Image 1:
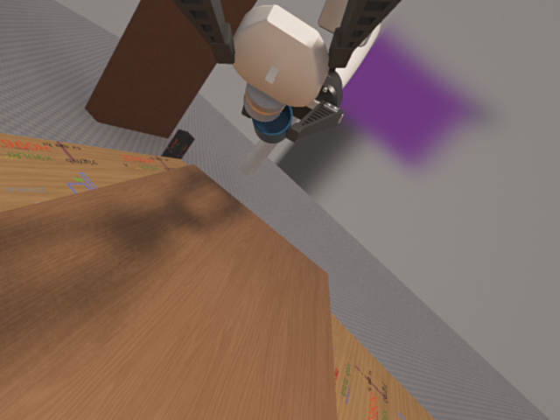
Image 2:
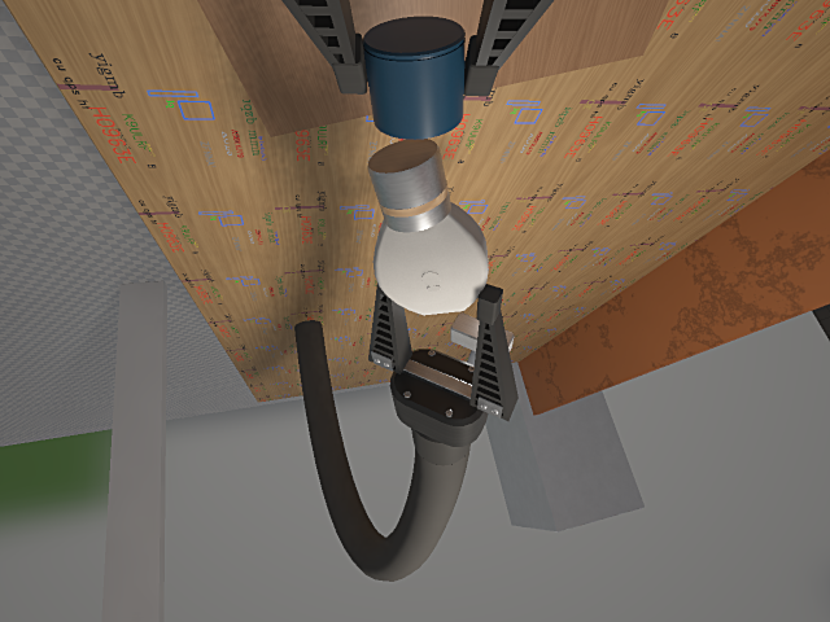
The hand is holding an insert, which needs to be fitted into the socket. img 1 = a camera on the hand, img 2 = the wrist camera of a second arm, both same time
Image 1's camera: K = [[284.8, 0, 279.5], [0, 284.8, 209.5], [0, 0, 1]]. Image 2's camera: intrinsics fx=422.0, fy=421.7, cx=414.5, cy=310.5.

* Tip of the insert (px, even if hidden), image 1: (263, 102)
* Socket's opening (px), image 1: (271, 114)
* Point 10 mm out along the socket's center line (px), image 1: (271, 110)
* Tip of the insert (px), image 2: (402, 154)
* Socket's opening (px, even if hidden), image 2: (418, 116)
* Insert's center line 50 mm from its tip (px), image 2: (427, 248)
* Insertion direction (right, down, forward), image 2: [-0.06, -0.63, -0.77]
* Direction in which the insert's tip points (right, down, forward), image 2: [-0.23, -0.69, -0.68]
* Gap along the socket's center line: 16.1 mm
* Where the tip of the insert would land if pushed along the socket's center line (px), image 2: (398, 117)
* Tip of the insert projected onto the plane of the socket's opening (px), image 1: (264, 110)

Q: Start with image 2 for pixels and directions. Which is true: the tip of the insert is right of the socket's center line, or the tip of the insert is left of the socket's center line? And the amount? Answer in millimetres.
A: Left, 7.7 mm

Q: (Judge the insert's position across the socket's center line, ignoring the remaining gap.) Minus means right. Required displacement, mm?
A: -7.7 mm

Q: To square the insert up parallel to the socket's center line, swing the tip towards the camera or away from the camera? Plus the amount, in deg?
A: Towards, 7°

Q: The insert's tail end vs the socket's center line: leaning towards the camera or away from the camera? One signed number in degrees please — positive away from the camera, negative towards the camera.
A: -7

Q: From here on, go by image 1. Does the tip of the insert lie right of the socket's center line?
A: No

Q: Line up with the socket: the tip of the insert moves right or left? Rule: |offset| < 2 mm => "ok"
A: Right
